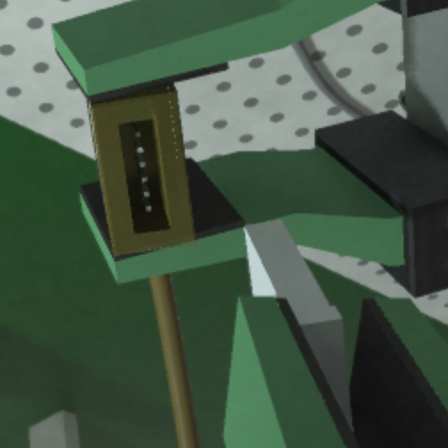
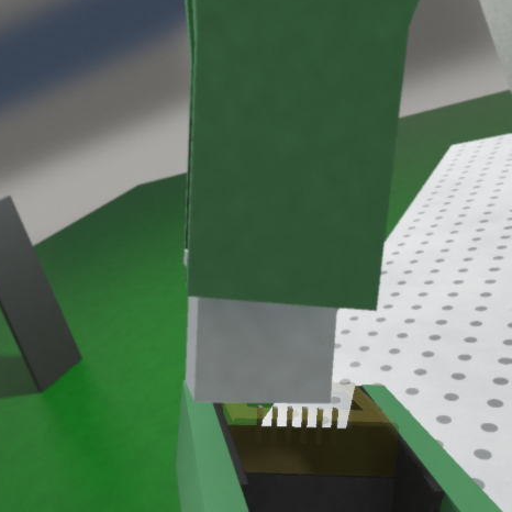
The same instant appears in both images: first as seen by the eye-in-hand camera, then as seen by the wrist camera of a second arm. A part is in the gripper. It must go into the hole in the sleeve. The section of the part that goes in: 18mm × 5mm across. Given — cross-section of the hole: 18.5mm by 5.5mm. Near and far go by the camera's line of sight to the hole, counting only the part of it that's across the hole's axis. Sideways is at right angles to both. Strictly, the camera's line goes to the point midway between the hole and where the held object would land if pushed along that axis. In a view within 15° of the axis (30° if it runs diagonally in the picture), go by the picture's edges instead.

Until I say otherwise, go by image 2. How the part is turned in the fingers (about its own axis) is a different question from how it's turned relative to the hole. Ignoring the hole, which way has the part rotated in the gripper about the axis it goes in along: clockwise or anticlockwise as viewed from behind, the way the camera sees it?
anticlockwise
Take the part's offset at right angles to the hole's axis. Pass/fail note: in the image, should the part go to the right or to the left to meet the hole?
To the right
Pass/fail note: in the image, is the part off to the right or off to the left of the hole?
Off to the left
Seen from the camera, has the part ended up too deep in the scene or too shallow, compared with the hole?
Too shallow
